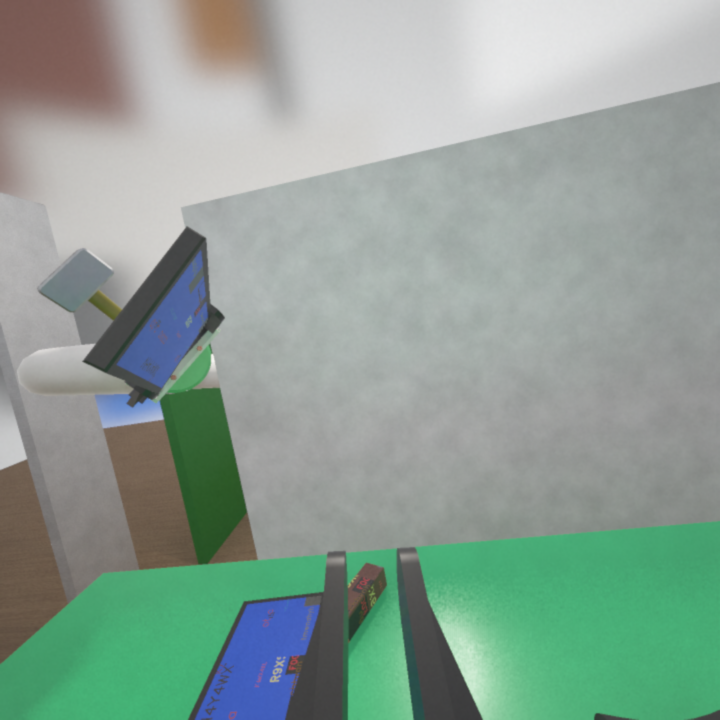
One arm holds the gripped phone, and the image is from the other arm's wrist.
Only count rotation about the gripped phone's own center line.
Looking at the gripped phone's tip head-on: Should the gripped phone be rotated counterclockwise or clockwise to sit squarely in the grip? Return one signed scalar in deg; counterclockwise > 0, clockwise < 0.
-7.9
